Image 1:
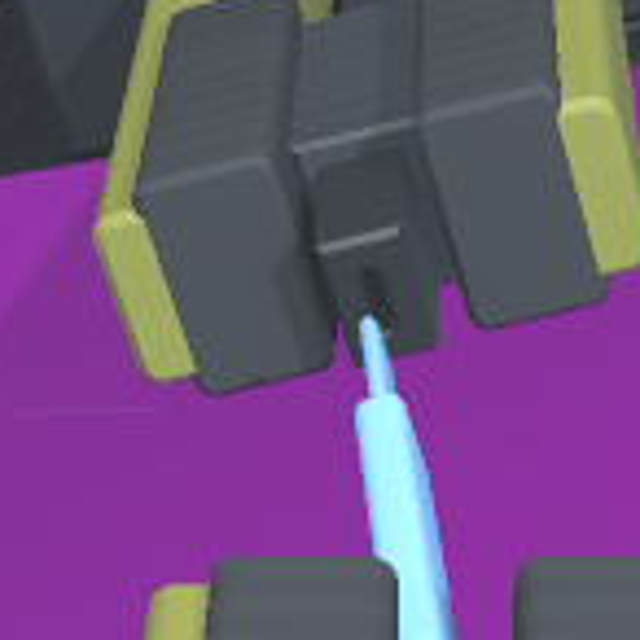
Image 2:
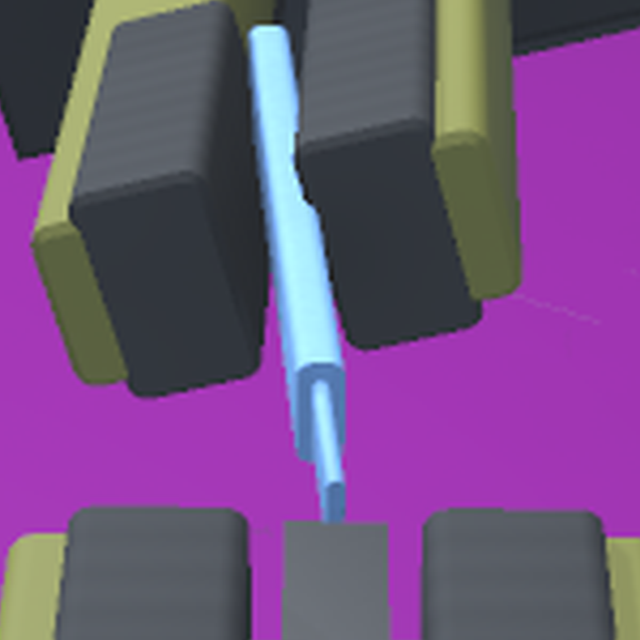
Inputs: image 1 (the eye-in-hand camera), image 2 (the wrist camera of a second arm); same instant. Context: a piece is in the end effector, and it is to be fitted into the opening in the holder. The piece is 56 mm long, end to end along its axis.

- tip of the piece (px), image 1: (375, 346)
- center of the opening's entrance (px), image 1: (377, 300)
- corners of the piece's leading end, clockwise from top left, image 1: (356, 319), (374, 314), (394, 373), (376, 378)
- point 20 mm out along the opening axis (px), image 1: (368, 478)
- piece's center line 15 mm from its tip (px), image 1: (399, 497)
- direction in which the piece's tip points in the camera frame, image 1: [-0.12, -0.52, 0.85]
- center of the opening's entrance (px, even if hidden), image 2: (335, 582)
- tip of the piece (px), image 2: (335, 512)
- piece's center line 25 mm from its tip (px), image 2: (301, 285)
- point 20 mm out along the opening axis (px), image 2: (337, 358)
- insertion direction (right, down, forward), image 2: [0.01, 0.55, -0.83]
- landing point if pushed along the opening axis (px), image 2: (334, 581)
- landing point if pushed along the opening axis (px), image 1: (377, 300)

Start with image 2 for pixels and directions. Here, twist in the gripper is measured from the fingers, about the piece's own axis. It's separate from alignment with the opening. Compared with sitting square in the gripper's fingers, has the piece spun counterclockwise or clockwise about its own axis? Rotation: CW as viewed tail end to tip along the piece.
counterclockwise

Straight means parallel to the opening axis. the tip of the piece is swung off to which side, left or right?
right

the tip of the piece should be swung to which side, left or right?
left

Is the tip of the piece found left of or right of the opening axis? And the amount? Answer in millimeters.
0.1 mm left

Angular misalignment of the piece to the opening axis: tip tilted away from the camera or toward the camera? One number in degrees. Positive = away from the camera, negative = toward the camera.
-4
